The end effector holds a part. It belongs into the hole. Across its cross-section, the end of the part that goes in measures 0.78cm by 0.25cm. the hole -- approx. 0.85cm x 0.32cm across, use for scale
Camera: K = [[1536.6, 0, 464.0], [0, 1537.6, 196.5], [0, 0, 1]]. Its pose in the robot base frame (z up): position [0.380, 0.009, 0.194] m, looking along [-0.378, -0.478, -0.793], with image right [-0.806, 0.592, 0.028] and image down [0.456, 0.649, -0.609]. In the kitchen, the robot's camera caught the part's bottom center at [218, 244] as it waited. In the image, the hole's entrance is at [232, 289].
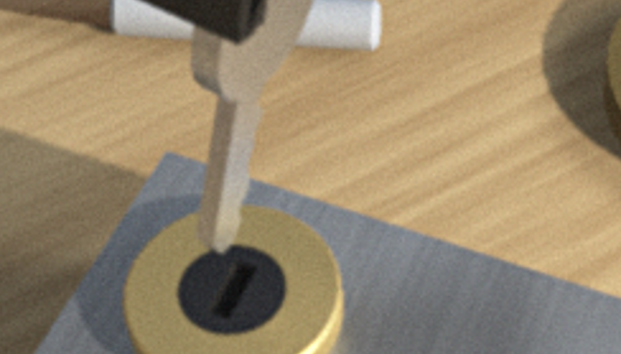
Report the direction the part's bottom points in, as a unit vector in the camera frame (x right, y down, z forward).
[-0.23, 0.78, 0.59]

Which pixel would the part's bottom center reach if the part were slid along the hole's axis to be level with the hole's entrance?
[225, 286]

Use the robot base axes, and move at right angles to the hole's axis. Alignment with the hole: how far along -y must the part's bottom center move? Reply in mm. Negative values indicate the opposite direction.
-1

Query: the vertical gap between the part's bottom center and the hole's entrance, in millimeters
9

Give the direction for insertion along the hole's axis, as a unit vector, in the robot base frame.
[0.00, 0.00, -1.00]

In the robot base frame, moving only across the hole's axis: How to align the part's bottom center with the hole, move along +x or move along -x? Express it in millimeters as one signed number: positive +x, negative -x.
-1

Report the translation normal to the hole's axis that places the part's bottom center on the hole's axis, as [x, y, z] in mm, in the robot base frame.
[-0.5, 0.9, 0.0]

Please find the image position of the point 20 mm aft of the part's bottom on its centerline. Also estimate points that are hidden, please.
[240, 112]

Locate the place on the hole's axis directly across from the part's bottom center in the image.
[225, 248]

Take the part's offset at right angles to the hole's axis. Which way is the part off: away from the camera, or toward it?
away

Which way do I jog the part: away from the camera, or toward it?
toward

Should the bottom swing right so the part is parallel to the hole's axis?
yes

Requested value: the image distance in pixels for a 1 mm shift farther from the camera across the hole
6.5

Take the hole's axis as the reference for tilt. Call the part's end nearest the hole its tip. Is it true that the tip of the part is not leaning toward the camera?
No

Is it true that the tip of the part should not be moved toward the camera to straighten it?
Yes

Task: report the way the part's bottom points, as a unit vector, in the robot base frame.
[0.31, 0.09, -0.95]

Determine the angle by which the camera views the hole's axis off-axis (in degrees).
35

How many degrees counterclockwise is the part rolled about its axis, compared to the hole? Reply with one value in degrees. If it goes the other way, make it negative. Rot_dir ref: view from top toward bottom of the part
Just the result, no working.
-5

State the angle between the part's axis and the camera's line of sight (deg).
50
